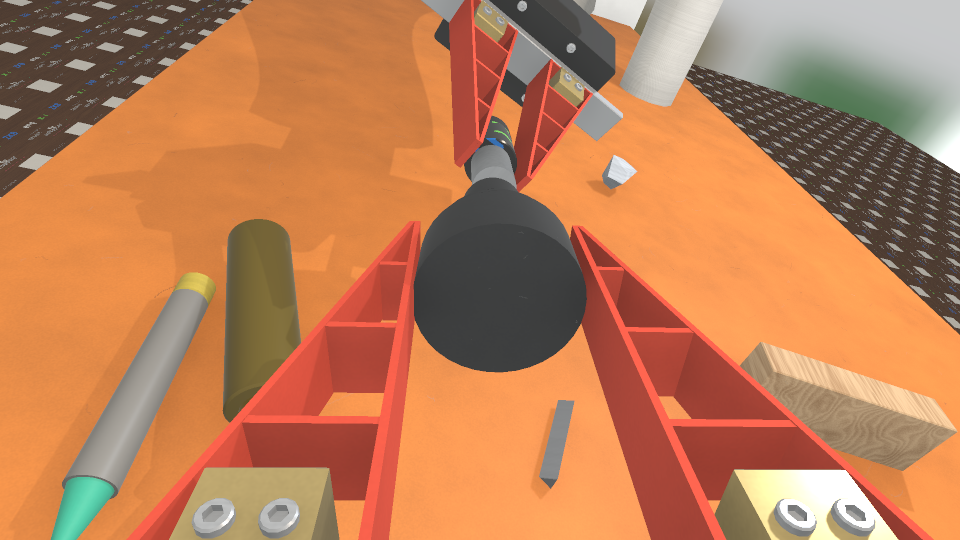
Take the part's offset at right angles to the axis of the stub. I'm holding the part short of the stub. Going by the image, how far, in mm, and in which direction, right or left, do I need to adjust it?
2 mm, right
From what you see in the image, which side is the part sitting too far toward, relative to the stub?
The left
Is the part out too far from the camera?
Yes
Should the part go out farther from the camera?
No
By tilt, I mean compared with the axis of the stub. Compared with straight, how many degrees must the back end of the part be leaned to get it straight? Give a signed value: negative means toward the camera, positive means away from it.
+2°
